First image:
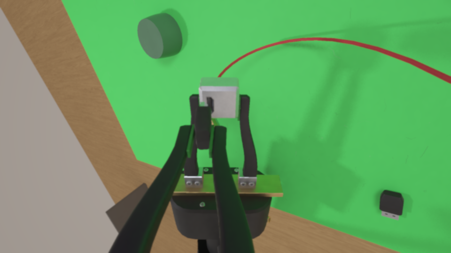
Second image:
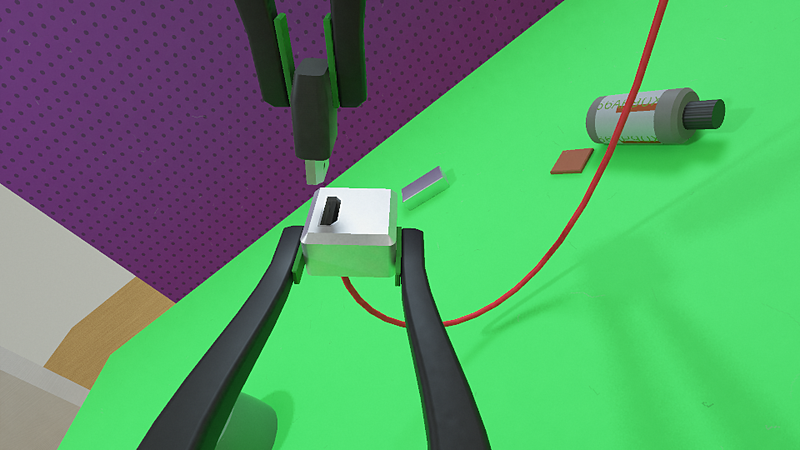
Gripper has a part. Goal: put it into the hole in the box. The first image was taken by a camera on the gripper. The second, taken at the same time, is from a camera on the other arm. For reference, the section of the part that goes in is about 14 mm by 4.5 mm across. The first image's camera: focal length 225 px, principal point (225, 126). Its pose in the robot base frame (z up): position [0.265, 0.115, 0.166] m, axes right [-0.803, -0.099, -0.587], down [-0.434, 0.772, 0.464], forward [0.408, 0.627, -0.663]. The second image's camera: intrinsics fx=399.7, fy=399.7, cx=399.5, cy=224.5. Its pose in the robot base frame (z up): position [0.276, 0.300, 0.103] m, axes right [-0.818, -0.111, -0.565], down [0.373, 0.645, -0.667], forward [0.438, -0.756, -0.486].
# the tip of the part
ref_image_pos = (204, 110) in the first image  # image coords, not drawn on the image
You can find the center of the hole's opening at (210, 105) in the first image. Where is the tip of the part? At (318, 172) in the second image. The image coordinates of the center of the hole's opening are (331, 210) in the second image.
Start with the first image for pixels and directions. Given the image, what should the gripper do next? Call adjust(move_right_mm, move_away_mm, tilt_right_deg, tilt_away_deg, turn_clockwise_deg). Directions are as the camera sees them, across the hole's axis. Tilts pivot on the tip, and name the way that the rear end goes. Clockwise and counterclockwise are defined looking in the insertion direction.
adjust(3.7, 3.1, -3, 3, 0)
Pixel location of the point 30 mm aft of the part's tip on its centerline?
(203, 139)
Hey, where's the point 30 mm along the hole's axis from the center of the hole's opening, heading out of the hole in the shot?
(207, 132)
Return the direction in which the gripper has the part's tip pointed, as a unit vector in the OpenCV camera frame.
[-0.05, -0.59, 0.80]
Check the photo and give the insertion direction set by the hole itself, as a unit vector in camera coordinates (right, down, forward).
[0.01, -0.63, 0.78]
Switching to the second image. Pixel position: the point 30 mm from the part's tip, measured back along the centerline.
(313, 70)
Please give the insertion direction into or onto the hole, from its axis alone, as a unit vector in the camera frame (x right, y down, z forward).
[-0.02, 0.76, 0.65]
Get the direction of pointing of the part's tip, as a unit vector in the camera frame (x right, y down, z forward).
[-0.08, 0.78, 0.61]
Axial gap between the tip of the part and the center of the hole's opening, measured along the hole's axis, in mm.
11.4 mm
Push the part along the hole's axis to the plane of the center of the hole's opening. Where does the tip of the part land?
(323, 203)
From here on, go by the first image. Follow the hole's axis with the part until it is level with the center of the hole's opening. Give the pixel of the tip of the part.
(205, 101)
